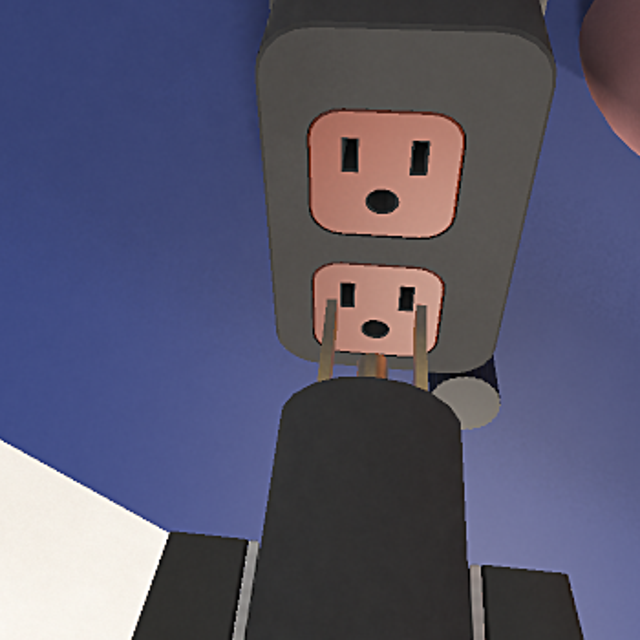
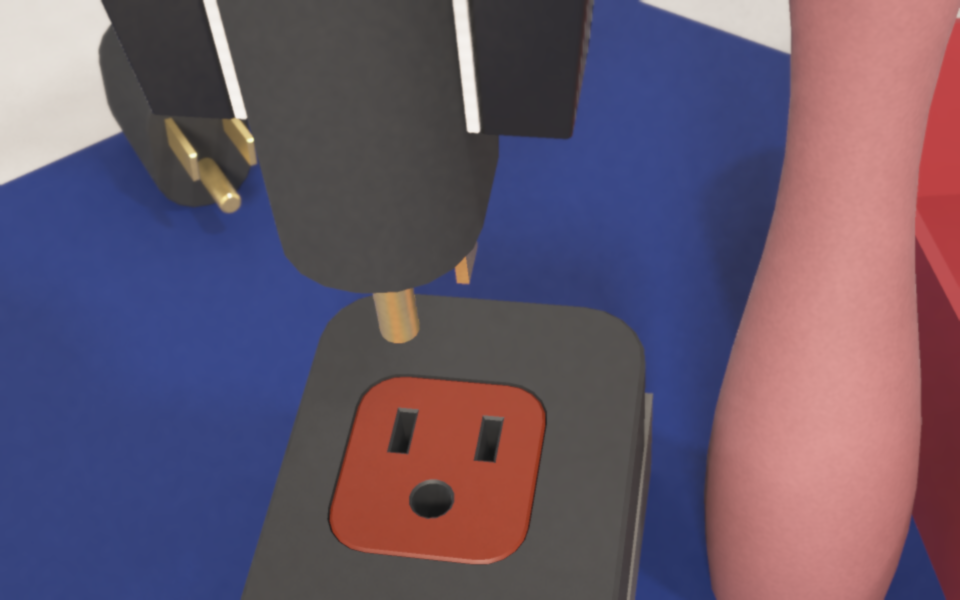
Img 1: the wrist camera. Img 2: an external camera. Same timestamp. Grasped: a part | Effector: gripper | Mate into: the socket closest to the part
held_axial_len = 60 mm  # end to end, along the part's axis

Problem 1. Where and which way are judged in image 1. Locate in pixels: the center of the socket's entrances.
(383, 178)
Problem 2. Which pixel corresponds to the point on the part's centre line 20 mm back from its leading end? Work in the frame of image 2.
(390, 177)
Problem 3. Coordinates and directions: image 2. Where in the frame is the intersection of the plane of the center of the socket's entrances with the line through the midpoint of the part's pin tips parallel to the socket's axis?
(439, 463)
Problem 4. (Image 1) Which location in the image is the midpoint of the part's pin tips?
(374, 336)
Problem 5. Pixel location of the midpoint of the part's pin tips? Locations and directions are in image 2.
(410, 293)
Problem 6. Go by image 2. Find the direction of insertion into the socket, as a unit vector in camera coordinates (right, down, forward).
[0.08, 0.65, 0.76]
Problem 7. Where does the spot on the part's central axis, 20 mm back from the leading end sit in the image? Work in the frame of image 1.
(367, 458)
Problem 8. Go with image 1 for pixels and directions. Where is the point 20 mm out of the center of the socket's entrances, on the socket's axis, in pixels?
(379, 255)
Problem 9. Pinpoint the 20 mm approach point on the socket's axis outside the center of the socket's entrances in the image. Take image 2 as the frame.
(424, 378)
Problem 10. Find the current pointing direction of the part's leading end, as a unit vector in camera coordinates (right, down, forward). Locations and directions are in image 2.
[0.08, 0.65, 0.76]
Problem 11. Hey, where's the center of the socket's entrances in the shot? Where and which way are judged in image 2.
(439, 464)
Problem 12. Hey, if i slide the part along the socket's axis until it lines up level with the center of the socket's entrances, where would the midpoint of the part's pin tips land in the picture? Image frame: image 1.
(383, 177)
